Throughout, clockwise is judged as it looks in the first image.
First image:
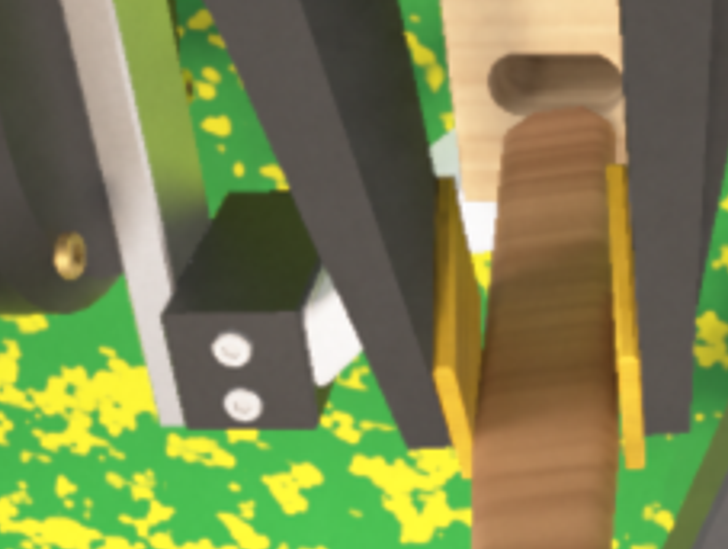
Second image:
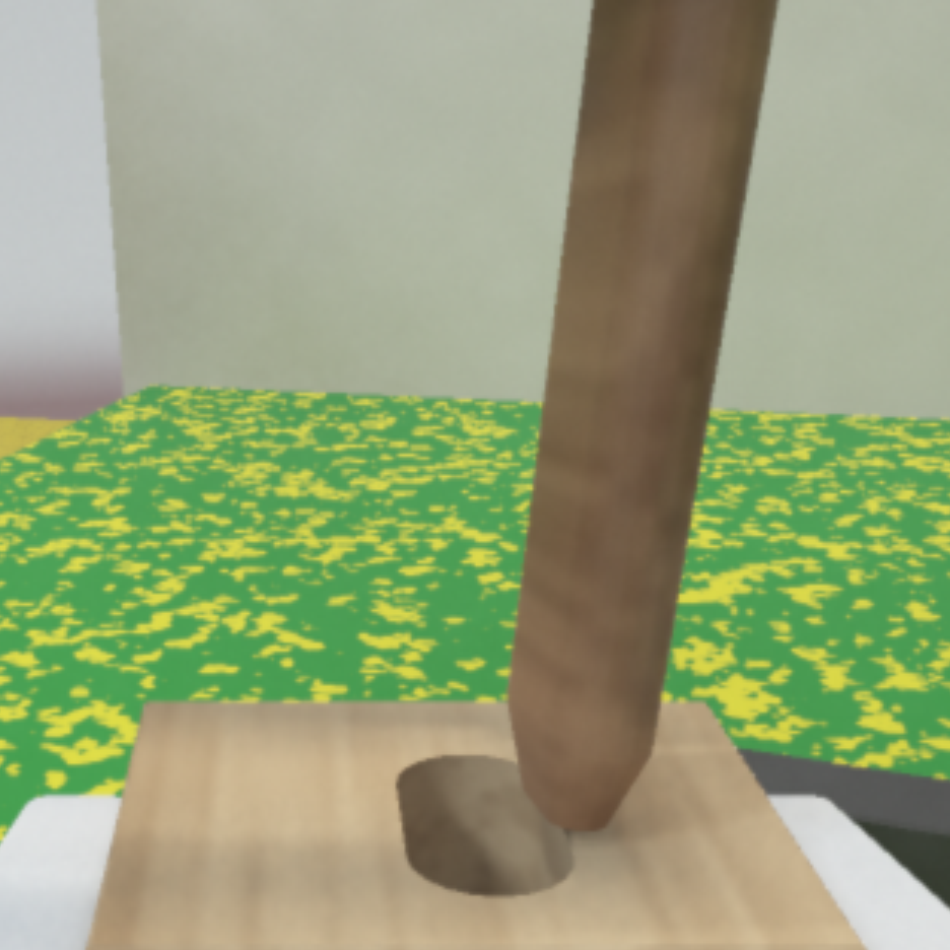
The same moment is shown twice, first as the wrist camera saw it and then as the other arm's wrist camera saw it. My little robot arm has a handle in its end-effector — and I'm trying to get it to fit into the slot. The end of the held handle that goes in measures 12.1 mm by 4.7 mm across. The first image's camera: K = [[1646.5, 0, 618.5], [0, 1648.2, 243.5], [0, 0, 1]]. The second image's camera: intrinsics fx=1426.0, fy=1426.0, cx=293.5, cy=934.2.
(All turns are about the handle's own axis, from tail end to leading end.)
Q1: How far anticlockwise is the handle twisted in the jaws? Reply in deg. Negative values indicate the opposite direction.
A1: 5
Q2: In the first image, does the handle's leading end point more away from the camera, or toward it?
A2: Away
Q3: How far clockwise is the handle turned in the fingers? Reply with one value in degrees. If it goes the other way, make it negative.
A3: -5
